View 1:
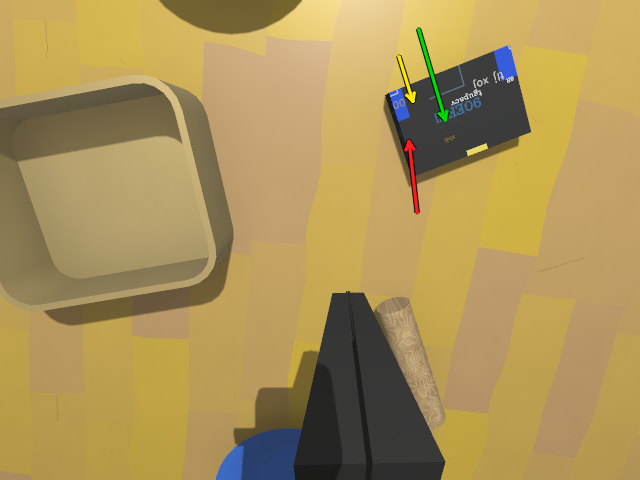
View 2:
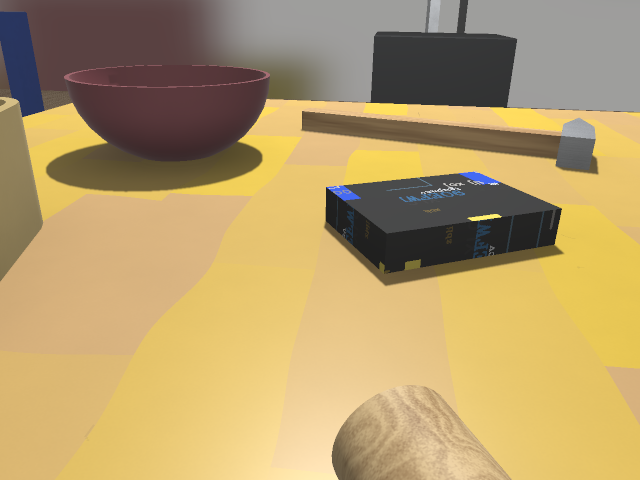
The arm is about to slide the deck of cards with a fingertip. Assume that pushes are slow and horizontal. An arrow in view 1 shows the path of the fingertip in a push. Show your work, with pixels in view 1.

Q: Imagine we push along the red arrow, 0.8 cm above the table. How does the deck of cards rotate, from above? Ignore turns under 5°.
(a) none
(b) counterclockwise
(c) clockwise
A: Center of mass: [456, 113]
Path: [417, 212] to [409, 141]
Looking along the push, its line passes 3.9 cm left of the center of mass.
Pushing on the left turns it clockwise.
Answer: c
